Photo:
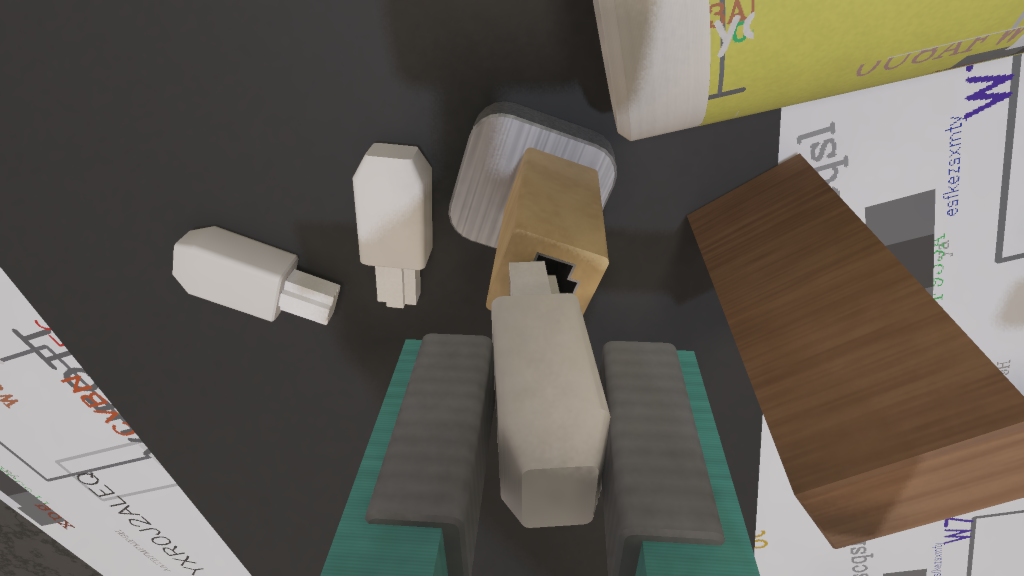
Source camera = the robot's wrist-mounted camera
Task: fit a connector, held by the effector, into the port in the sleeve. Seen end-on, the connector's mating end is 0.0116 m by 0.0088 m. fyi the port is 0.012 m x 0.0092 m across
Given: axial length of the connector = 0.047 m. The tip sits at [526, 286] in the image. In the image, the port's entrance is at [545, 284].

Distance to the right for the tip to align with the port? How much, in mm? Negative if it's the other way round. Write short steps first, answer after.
Tip at [526, 286], port at [545, 284]
Gap along the axis ≈ 2.2 mm
Pushed straight in, it lands at [527, 280]
Its miss has a component of 18.4 px to the left
Scale that way ≈ 5.11 px/mm
Offset = 18.4 / 5.11 = 3.6 mm
Final answer: 3.6
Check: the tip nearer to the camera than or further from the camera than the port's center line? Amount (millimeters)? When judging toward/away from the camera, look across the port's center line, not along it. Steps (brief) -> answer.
Tip at [526, 286], port at [545, 284]
Gap along the axis ≈ 2.2 mm
Pushed straight in, it lands at [527, 280]
Its miss has a component of 2.9 px nearer to the camera
Scale that way ≈ 4.24 px/mm
Offset = 2.9 / 4.24 = 0.7 mm
Final answer: nearer, 0.7 mm
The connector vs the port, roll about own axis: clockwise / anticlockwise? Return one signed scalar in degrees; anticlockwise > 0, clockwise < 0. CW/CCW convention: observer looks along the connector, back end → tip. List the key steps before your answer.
Across its tip, its midline runs from [503, 287] to [549, 285]
Matched to the port, that would run from [504, 281] to [547, 291]
So it's rolled about 19° anticlockwise
Final answer: 19
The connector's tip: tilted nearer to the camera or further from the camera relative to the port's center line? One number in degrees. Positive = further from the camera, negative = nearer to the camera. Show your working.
If it were straight, the connector would be seen about 34° from end-on
It's seen about 35° from end-on
Its back end leans 35 - 34 = 1° further from the camera, so its tip points nearer to the camera
Final answer: -1
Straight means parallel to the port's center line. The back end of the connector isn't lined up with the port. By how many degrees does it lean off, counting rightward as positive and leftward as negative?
+8°
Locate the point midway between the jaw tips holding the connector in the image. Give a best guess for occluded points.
[546, 373]
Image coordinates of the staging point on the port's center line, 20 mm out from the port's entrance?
[541, 351]
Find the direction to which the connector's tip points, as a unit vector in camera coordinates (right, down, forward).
[-0.07, -0.57, 0.82]
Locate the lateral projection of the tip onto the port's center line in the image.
[544, 291]
